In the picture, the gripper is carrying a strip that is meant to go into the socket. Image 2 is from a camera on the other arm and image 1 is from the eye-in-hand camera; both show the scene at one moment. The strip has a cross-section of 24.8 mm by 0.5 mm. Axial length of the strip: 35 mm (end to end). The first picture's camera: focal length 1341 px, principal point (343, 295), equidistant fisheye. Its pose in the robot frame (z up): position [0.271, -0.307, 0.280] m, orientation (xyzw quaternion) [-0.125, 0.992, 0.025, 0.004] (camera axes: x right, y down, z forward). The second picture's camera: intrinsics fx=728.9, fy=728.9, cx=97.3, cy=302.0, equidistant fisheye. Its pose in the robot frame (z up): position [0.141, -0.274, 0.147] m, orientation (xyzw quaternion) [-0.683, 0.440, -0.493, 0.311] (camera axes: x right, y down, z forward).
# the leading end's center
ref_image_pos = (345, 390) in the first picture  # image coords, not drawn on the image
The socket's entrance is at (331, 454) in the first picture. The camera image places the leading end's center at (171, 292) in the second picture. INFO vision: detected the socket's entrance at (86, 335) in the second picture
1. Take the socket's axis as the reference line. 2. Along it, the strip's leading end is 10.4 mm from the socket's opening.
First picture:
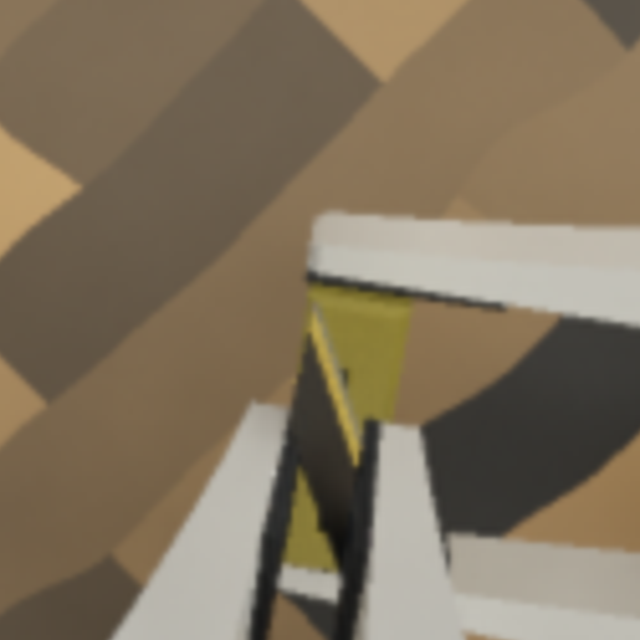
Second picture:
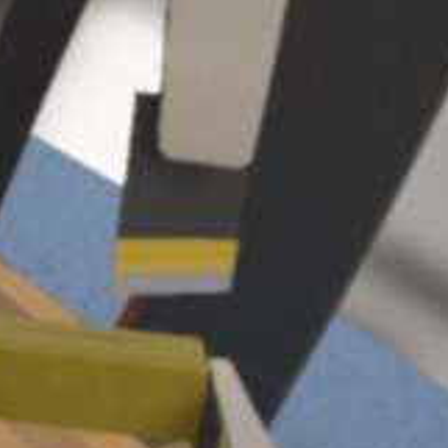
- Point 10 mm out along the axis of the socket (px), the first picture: (326, 488)
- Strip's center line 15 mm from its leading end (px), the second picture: (183, 212)
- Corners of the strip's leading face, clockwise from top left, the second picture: (111, 293), (225, 290), (226, 291), (112, 294)
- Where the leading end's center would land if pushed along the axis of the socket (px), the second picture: (163, 345)
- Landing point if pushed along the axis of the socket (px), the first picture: (349, 359)
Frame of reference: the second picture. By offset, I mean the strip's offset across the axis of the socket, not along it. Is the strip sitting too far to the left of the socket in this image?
No
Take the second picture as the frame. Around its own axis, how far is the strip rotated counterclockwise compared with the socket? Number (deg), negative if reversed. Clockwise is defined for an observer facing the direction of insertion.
25
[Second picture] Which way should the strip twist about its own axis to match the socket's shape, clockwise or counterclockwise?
Clockwise
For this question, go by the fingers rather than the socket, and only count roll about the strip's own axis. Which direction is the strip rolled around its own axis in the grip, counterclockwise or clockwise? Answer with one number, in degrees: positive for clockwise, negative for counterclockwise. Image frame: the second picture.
-25
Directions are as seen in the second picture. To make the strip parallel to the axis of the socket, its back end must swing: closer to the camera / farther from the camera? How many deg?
0 degrees
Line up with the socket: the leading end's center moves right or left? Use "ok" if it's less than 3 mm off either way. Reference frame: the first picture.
ok
